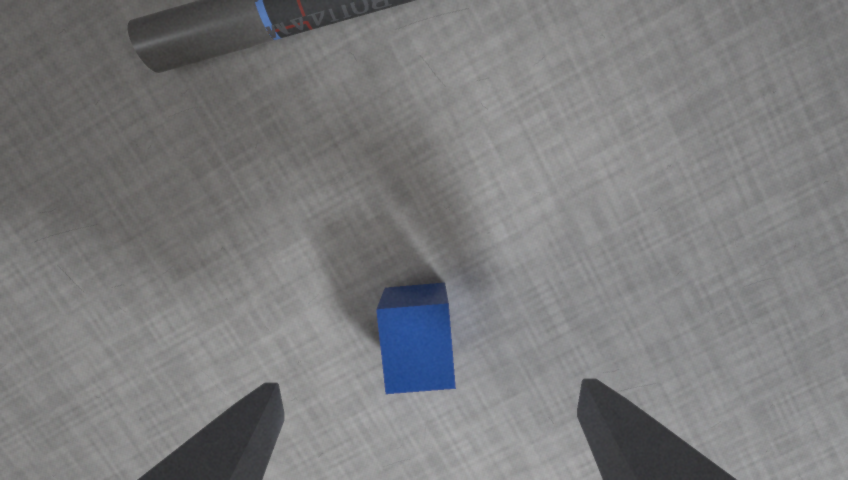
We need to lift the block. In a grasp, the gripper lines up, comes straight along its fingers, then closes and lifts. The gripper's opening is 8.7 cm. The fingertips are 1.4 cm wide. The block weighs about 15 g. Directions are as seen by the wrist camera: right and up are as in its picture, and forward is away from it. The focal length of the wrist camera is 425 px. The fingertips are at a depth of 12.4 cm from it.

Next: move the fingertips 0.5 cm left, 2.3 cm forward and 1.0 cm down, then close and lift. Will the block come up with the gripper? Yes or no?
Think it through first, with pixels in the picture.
Open fingertips: [290, 402] and [541, 399]
Their height above the table: 1.4 cm
Way in: clear.
Between the pads: nothing. They close 0.2 cm to the side of it.
Answer: No
